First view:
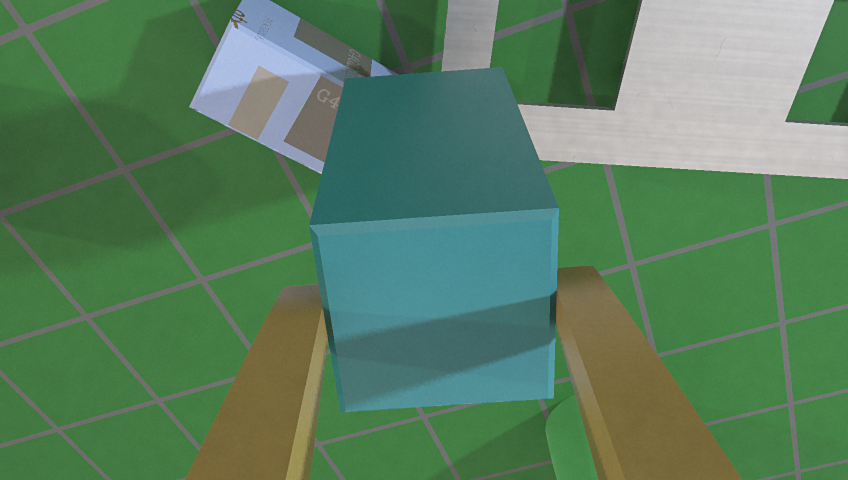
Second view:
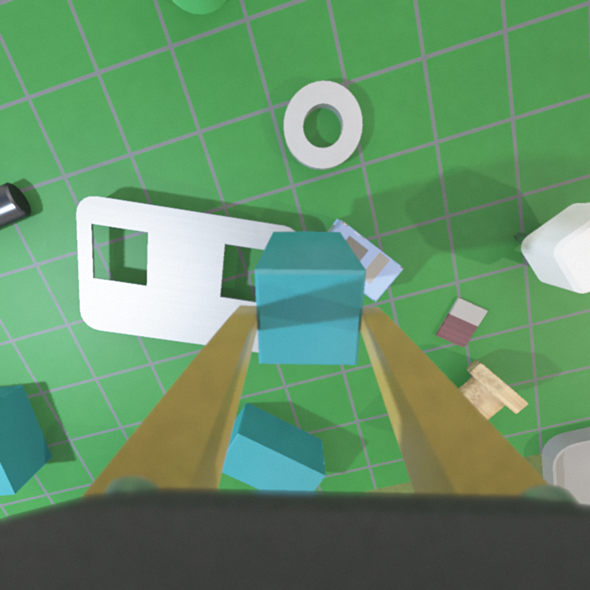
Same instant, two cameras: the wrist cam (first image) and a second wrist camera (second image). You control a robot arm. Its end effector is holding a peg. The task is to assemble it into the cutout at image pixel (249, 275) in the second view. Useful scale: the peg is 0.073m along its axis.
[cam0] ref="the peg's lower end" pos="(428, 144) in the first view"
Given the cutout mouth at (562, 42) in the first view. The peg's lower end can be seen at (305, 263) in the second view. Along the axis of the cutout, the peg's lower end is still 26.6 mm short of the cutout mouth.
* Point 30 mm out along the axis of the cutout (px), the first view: (585, 90)
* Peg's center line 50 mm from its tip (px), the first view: (435, 248)
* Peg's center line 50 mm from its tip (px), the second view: (307, 296)
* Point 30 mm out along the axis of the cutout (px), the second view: (241, 286)
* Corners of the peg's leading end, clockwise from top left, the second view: (275, 233), (337, 233), (334, 291), (276, 290)
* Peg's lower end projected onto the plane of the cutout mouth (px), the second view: (304, 256)
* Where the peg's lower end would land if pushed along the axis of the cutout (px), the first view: (426, 97)
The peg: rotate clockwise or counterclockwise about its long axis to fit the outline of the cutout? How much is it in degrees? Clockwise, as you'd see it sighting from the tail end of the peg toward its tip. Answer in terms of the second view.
Clockwise, 8°
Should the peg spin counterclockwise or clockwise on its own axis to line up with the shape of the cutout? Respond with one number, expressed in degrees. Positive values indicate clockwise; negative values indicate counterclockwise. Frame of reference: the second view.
8
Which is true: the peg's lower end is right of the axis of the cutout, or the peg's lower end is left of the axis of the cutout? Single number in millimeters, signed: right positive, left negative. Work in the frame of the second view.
36.3
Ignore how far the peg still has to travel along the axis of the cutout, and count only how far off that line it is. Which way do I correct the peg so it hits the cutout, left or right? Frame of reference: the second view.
left
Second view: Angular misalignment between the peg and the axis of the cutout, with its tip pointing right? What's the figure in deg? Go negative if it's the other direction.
1
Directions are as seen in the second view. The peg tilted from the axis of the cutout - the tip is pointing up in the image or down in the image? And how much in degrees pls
Up, 6°
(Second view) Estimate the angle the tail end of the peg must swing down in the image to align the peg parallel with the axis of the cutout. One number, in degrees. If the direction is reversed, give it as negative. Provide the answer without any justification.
-6
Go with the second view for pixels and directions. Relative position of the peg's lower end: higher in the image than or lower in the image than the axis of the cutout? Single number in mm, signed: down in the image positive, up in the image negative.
-12.5
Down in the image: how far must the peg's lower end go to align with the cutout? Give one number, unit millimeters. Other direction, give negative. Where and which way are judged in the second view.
12.5
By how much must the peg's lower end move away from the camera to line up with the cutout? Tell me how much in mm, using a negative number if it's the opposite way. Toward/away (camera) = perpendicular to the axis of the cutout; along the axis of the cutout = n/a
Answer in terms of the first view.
-4.7
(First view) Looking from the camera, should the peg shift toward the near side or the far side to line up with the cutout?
Near side
